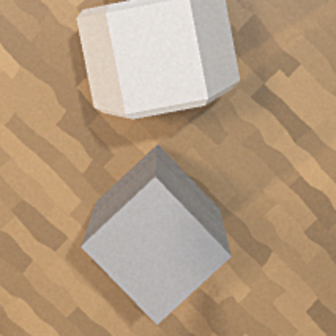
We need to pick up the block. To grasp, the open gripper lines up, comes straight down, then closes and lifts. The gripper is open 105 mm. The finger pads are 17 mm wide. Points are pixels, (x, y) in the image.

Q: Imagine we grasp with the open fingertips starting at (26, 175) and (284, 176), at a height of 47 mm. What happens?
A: It slips out as the fingers close.
